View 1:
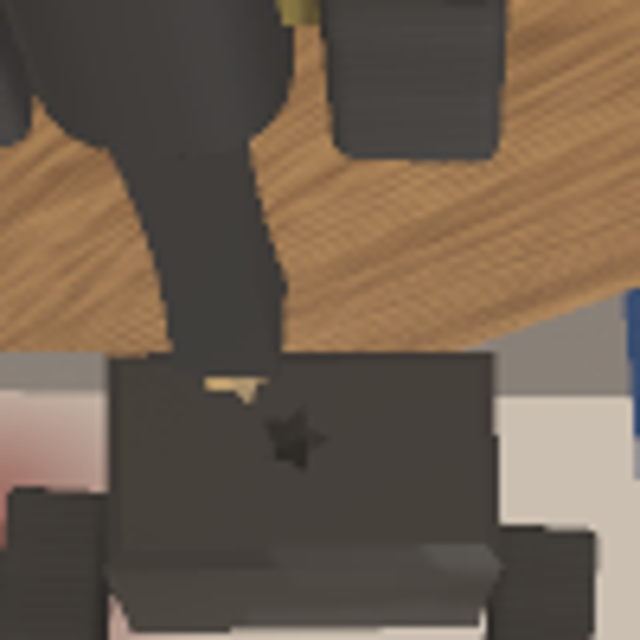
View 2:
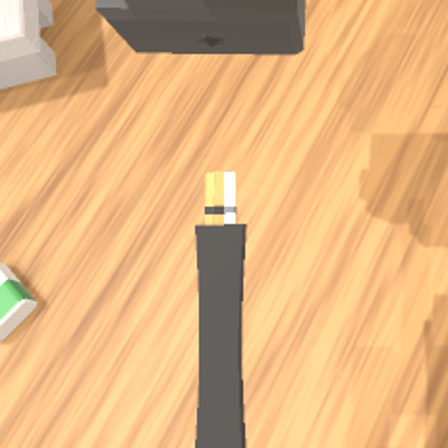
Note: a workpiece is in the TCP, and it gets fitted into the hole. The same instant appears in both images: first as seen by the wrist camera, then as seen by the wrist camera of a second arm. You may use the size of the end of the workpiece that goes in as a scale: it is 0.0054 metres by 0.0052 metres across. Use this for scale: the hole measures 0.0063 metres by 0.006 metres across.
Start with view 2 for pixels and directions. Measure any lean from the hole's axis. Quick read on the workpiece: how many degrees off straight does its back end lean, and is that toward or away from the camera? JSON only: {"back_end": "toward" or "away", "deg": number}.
{"back_end": "away", "deg": 3.4}

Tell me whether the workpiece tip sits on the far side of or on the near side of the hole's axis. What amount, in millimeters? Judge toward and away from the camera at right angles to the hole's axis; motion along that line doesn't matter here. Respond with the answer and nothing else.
near side, 2.2 mm

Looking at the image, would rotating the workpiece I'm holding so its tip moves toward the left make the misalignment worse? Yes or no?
Yes

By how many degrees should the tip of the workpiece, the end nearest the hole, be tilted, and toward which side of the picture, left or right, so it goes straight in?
3.8° to the right

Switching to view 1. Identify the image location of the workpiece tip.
(241, 372)

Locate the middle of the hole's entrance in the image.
(292, 439)

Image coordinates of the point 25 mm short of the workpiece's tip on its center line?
(208, 234)

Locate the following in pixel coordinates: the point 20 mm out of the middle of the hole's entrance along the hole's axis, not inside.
(289, 372)

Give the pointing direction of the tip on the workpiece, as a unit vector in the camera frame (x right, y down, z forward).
[-0.03, 0.34, 0.94]

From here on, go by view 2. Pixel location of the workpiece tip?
(222, 172)

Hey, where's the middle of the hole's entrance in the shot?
(213, 41)

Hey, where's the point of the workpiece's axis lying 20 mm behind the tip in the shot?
(221, 292)

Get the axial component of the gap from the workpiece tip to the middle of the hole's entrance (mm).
24.8 mm

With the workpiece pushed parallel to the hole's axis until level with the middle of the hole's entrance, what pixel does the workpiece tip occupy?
(231, 38)

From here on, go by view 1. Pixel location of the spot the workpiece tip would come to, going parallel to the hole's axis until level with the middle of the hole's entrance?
(250, 456)
